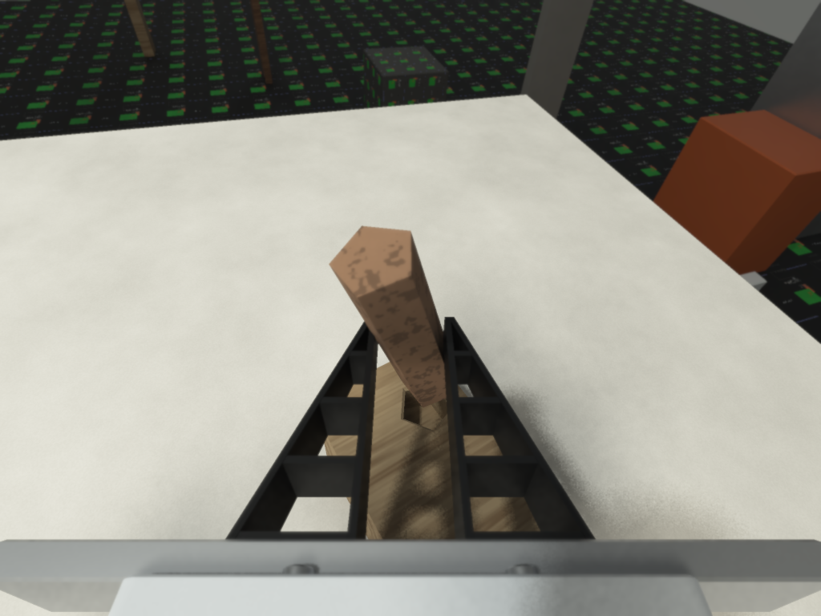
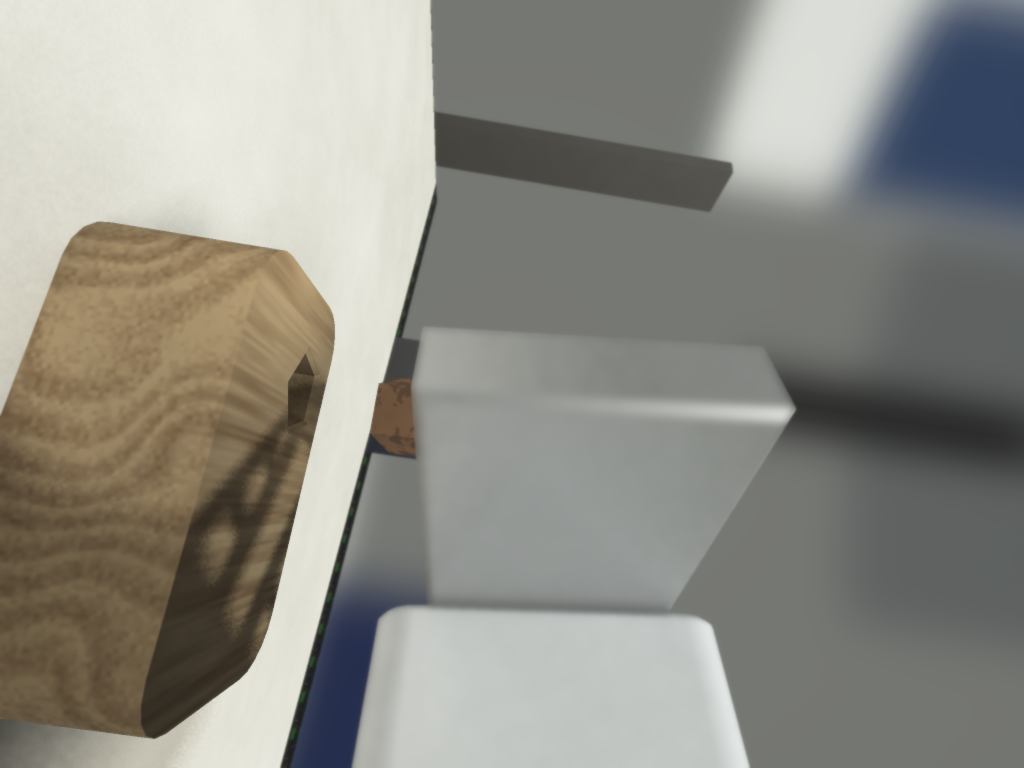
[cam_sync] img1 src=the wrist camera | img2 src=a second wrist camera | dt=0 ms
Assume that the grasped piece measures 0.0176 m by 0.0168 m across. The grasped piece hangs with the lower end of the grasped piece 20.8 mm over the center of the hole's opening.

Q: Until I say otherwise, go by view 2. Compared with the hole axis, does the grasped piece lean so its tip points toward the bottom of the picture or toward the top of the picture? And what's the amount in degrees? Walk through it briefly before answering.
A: Tip at (390, 413)
10 mm back along its center line: (430, 417)
If it were straight, that would be at (433, 420)
The difference has a component of 2.1 px toward the top of the picture
At about 4.44 px/mm, that's 2.1 / 4.44 = 0.5 mm
Its tail end leans asin(0.5 / 10) = 3° that way, so its tip points toward the bottom of the picture
Answer: Down, 3 degrees

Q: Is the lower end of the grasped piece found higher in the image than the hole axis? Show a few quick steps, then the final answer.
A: Tip at (390, 413), hole at (303, 392)
Gap along the axis ≈ 20.8 mm
Pushed straight in, it lands at (299, 399)
Its miss has a component of 7.8 px toward the bottom of the picture
Scale that way ≈ 4.39 px/mm
Offset = 7.8 / 4.39 = 1.8 mm
Answer: No

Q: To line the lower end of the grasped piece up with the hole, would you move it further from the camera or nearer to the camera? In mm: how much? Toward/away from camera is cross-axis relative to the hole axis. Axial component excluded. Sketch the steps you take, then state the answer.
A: View 2: tip at (390, 413), hole at (303, 392)
View 1: tip at (430, 380), hole at (425, 404)
Let g be the gap along the axis, d the offset away from view 2's camera, and s the offset downward in view 2
s ≈ 1.8 mm
In view 2 it looks 19.1 mm out along the axis: 0.95 g + 0.32 d = 19.1
In view 1 it looks 0.2 mm across the axis (right is positive): 0.61 d + 0.79 s = 0.2
Solving: g = 20.8 mm, d = -2.0 mm
Answer: Further, 2.0 mm

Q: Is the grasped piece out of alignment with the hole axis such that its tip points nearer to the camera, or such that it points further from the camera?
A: Further
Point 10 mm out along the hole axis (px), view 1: (428, 390)
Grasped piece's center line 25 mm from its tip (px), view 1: (415, 346)
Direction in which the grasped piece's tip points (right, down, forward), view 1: [0.21, 0.52, 0.83]
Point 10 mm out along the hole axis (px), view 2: (346, 398)
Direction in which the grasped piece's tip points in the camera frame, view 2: [-0.96, -0.07, 0.28]
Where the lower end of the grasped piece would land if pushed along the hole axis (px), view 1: (425, 411)

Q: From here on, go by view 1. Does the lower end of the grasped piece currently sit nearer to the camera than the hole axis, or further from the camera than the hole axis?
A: Nearer

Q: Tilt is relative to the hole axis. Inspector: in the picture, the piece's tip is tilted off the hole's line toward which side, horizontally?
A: Right

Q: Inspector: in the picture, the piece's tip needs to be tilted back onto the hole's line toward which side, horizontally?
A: Left
